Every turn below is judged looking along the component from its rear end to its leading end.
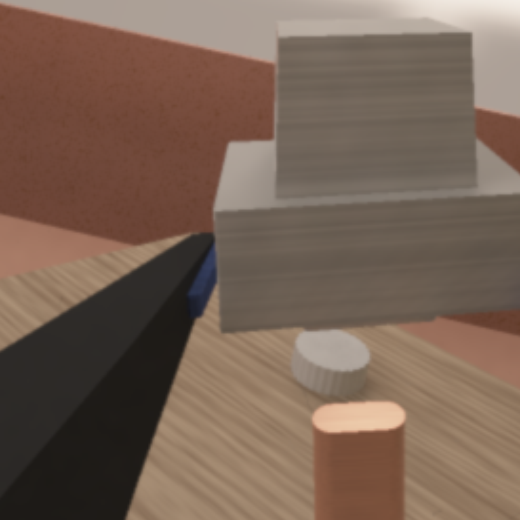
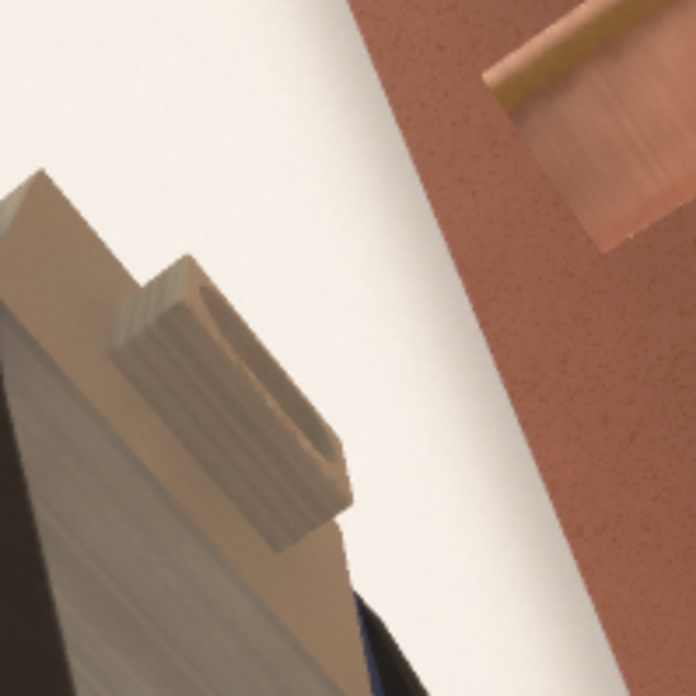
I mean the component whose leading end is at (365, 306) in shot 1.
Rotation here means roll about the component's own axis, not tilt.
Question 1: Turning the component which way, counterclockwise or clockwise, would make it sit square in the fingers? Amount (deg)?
8° clockwise
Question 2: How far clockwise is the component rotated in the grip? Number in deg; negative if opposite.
-8
